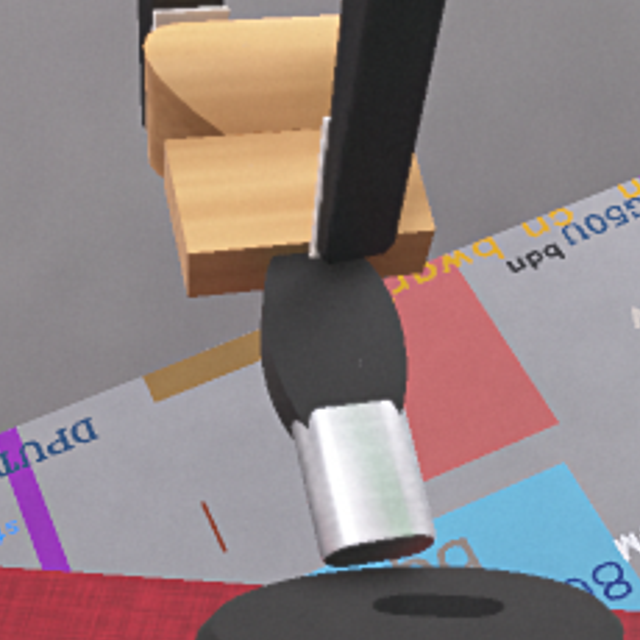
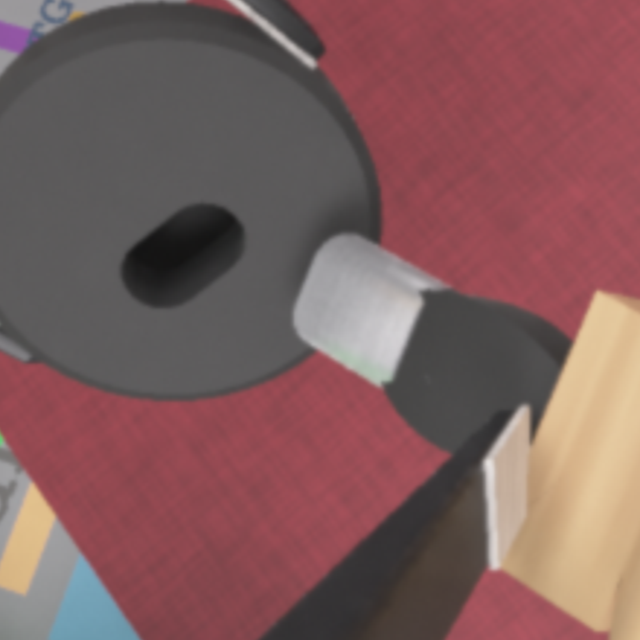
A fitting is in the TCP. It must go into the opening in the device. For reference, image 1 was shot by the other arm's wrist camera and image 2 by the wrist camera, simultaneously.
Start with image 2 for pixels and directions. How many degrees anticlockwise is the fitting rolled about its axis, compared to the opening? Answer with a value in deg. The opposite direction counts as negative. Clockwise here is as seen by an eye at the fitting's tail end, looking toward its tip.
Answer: 27
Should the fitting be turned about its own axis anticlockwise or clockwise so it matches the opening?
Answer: clockwise
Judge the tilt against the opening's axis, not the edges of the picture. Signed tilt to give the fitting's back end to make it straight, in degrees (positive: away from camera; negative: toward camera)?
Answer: -15°
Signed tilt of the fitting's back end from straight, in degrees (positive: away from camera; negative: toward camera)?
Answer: +15°
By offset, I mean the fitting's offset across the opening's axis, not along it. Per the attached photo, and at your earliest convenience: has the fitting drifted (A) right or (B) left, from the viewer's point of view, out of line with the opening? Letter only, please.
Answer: A
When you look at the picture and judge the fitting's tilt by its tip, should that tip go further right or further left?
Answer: The tip should go further right.
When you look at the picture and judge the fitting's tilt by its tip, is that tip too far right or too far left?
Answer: The tip is too far left.
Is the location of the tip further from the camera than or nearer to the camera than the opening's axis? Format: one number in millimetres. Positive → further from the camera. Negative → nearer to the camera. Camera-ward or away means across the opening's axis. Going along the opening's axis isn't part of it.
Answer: 5.7
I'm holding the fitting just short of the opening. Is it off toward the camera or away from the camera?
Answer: It's off away from the camera.
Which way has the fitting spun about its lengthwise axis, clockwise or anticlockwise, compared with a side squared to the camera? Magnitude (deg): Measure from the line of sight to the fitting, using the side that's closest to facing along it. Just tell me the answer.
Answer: 15° anticlockwise
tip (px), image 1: (379, 551)
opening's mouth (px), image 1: (438, 605)
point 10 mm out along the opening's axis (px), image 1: (436, 518)
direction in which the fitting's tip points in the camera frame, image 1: [0.25, 0.93, -0.26]
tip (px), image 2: (329, 286)
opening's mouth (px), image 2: (184, 256)
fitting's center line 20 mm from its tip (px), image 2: (442, 353)
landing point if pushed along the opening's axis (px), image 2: (326, 278)
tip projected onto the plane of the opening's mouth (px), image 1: (380, 574)
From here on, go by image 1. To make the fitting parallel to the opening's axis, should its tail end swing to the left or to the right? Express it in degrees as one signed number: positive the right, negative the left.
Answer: 12
